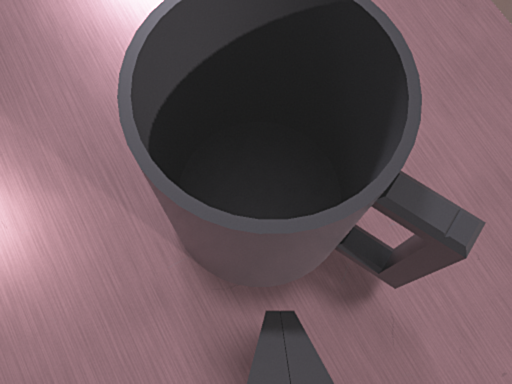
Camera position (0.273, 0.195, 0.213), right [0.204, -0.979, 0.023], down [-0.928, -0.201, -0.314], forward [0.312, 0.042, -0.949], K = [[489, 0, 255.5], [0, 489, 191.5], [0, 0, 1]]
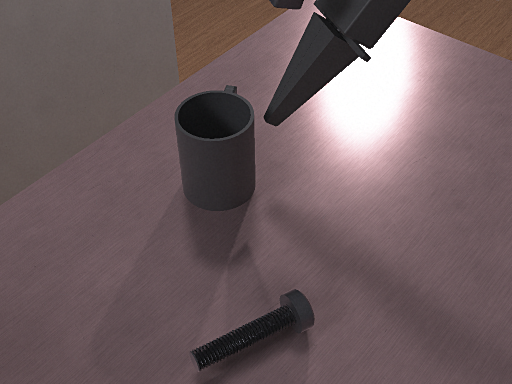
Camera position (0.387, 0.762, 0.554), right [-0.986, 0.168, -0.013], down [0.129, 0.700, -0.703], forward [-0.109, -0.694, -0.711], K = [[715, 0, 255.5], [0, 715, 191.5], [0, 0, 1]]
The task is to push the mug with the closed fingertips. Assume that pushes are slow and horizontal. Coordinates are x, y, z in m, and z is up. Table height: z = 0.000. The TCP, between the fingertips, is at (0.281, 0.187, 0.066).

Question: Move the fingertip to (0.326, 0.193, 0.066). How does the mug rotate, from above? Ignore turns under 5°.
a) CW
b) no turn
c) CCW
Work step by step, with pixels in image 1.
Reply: The push goes from (278, 332) to (284, 183).
In image 1, it goes mostly up.
The center of mass is at (276, 172). Projected to the push's height, it's at (281, 147).
The push's line passes through the center of mass.
Pushing up, through the center of mass, slides it with almost no turn.
Answer: b

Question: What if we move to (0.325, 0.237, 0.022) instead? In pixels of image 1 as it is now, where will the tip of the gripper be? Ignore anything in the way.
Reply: (169, 200)

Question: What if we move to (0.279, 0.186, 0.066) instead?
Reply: (278, 338)

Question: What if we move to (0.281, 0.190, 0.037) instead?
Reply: (262, 333)

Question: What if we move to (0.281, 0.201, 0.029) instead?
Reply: (231, 327)

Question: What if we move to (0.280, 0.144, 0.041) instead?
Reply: (397, 364)
